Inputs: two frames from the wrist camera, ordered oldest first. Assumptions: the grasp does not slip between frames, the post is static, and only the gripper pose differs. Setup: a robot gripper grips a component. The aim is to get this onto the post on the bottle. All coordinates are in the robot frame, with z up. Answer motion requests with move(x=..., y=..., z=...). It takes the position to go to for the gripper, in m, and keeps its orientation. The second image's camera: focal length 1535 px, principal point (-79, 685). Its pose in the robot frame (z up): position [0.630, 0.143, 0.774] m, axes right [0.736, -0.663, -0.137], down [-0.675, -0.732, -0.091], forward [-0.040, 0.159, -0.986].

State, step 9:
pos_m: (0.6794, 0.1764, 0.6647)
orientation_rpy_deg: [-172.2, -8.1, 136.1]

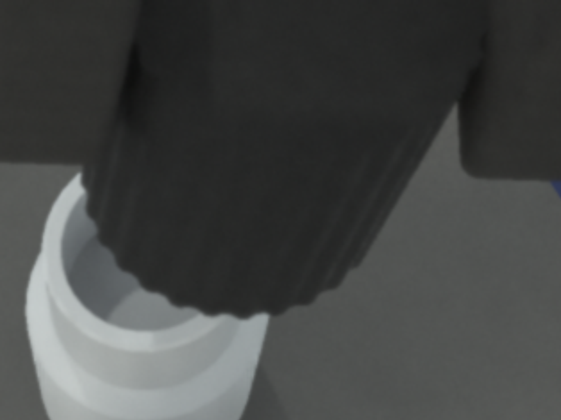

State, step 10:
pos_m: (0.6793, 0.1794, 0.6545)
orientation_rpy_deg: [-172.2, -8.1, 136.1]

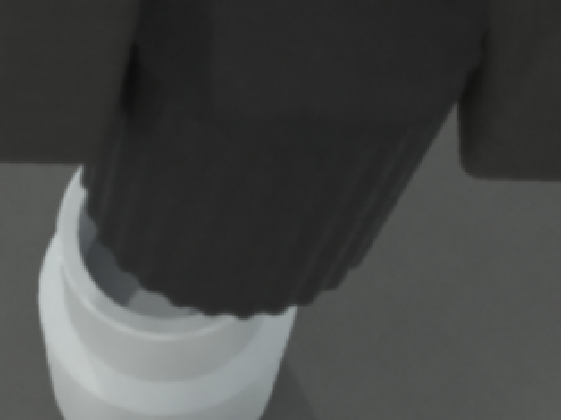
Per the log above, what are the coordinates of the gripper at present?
(0.6793, 0.1794, 0.6545)
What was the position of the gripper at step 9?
(0.6794, 0.1764, 0.6647)
